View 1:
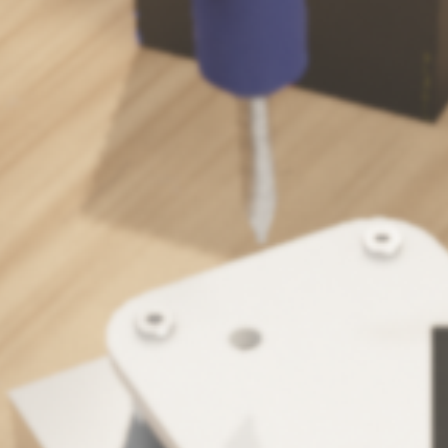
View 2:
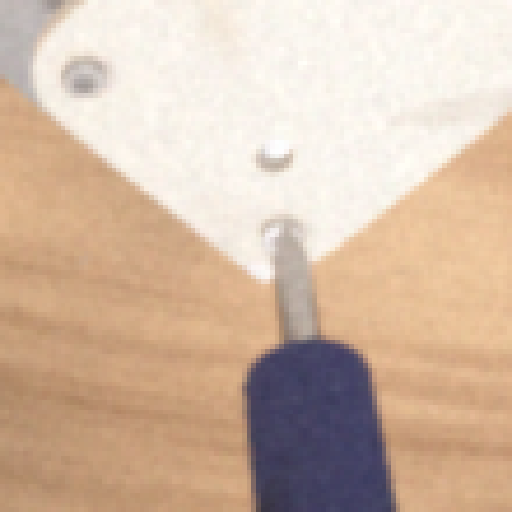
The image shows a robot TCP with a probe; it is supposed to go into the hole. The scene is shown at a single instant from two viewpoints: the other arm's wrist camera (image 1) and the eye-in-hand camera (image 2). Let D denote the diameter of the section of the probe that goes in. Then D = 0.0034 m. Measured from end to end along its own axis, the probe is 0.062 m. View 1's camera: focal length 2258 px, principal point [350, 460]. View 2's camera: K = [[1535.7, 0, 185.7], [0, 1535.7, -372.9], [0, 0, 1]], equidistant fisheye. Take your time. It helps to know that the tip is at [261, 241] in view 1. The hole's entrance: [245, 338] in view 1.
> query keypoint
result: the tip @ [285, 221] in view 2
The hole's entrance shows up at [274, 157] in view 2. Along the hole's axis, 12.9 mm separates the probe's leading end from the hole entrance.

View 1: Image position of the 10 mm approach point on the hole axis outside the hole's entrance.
[242, 262]
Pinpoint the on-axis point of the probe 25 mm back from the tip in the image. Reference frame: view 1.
[249, 22]
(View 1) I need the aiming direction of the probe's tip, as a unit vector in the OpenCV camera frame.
[0.02, 0.72, 0.69]
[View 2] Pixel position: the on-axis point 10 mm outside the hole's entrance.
[283, 220]
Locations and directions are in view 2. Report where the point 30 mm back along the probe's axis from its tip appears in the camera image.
[319, 469]
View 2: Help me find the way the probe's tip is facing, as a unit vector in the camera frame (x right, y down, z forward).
[-0.03, -0.29, 0.96]
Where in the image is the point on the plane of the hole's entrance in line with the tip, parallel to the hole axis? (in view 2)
[273, 141]
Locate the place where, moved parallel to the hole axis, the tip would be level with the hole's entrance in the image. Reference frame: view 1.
[264, 341]
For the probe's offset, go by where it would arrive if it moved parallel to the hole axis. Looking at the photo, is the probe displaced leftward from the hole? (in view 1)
No
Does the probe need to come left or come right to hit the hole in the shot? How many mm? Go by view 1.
Left, 2.0 mm
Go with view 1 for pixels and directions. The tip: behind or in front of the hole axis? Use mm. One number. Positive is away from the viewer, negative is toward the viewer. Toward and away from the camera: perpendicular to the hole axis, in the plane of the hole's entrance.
-0.5
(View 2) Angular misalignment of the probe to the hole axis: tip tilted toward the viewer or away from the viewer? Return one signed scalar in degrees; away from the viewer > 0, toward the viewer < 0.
-1
